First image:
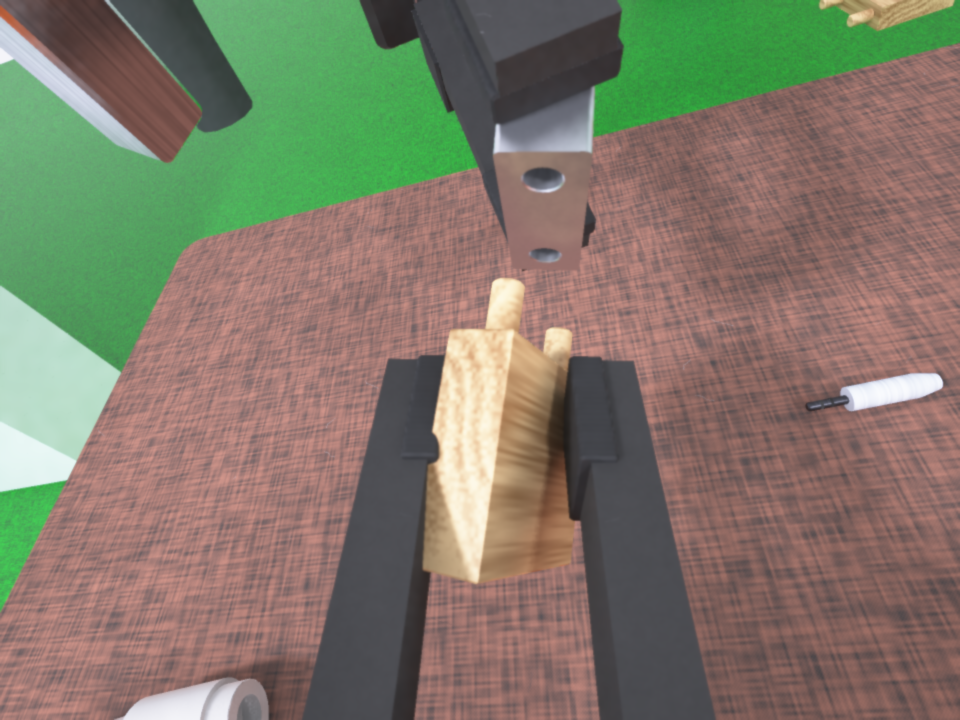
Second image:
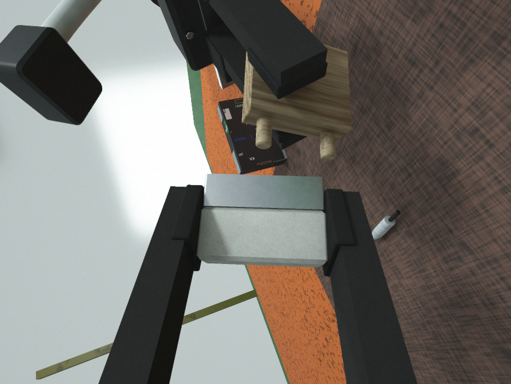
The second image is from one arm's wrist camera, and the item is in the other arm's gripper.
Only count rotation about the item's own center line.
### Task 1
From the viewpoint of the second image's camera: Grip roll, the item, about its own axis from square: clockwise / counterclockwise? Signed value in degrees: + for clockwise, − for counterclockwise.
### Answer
25
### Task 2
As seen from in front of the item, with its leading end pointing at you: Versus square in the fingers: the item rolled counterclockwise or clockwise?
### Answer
Clockwise
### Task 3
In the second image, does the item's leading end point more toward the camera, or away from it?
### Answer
Toward
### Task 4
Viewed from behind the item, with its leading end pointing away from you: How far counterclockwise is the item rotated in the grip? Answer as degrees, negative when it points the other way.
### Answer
25
